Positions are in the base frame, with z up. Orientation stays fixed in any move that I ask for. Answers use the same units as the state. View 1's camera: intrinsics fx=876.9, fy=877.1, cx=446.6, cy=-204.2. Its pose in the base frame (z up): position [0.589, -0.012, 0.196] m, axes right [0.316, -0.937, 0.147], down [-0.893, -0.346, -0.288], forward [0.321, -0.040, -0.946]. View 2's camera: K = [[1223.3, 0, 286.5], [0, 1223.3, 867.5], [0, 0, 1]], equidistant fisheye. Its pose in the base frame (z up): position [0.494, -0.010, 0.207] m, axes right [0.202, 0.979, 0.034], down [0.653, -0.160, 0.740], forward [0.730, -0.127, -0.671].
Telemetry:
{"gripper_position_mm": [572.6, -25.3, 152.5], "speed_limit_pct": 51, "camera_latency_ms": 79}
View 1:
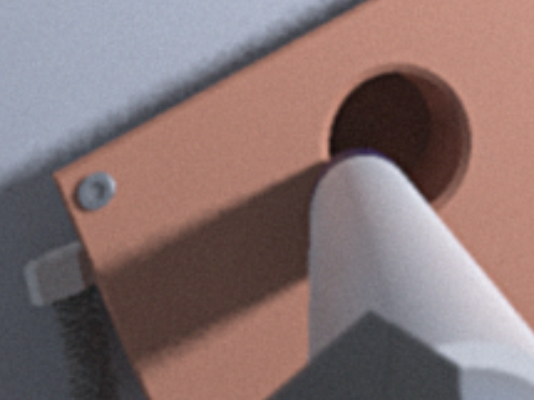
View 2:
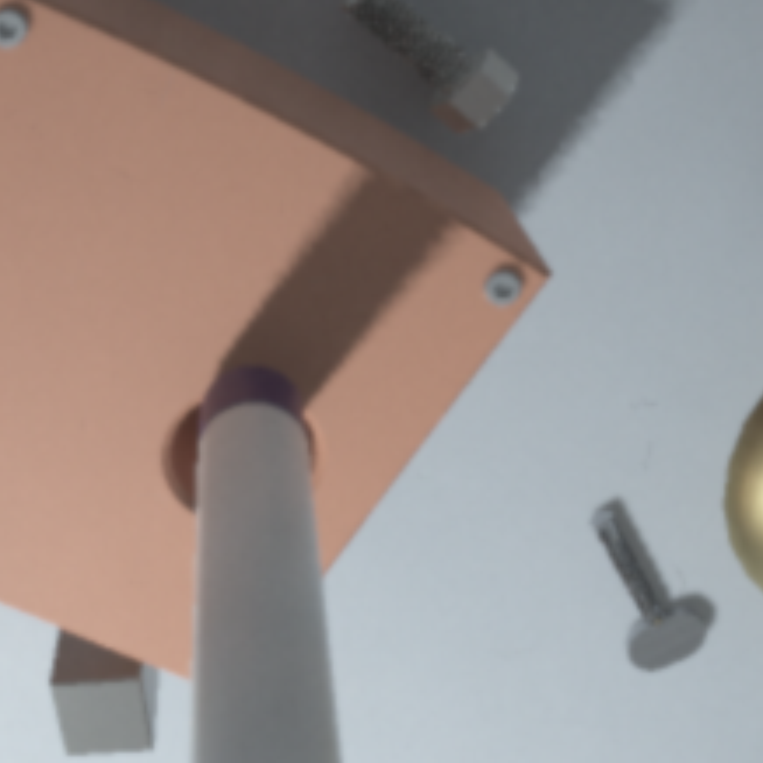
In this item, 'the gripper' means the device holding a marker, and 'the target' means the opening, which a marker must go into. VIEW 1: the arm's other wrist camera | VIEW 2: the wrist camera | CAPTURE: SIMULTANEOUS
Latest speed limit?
51%
